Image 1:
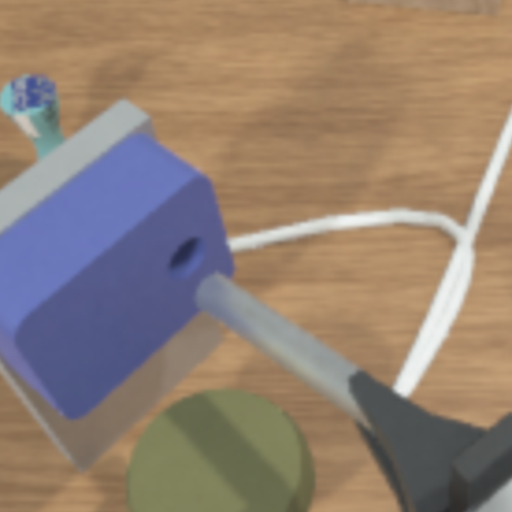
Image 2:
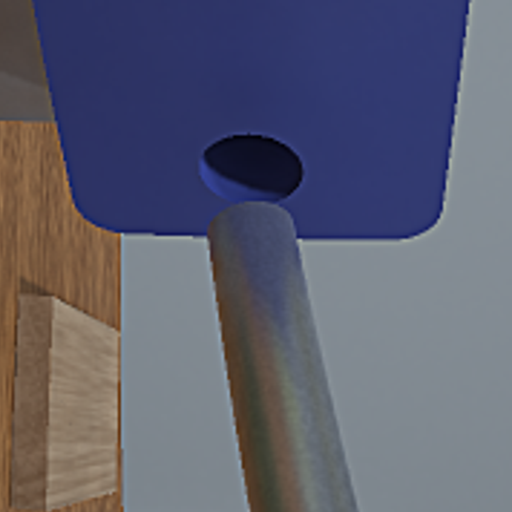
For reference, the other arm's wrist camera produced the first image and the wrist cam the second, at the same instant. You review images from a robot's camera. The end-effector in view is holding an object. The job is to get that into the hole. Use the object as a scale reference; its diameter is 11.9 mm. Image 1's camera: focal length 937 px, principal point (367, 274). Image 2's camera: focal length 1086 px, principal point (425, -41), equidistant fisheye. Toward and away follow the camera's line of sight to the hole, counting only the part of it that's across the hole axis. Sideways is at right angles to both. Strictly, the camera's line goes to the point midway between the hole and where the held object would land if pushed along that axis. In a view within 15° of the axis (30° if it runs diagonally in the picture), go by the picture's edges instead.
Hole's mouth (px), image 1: (187, 258)
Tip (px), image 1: (211, 291)
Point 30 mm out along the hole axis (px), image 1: (257, 311)
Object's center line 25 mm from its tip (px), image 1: (266, 330)
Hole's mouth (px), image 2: (251, 170)
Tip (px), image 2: (250, 230)
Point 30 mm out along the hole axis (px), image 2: (240, 338)
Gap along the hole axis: 14.9 mm
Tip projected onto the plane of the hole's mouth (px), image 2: (255, 152)
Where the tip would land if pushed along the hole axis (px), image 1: (177, 265)
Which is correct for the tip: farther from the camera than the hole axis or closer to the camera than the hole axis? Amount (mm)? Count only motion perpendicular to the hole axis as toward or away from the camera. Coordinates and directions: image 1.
2.1 mm closer
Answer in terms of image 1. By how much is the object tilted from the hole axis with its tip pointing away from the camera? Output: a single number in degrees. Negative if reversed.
+10.0
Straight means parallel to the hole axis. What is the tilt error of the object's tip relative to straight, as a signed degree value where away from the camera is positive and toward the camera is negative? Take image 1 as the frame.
+10.0°
